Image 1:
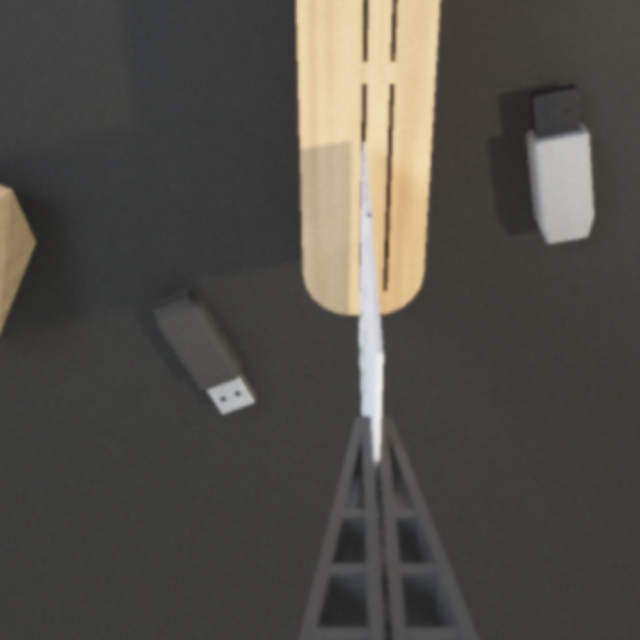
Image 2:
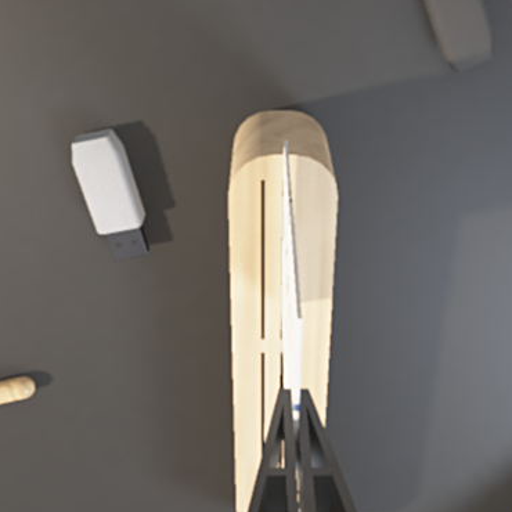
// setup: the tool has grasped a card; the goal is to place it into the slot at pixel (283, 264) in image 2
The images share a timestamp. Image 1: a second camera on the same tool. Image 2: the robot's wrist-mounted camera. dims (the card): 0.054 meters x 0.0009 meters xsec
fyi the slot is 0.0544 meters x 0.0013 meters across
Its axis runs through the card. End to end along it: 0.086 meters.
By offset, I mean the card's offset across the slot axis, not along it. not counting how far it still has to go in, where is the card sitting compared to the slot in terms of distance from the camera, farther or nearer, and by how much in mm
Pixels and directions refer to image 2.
nearer, 13 mm

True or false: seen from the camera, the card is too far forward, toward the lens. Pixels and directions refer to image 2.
True

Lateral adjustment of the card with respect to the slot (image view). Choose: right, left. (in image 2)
Left

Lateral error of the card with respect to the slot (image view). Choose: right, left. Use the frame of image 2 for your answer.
Right
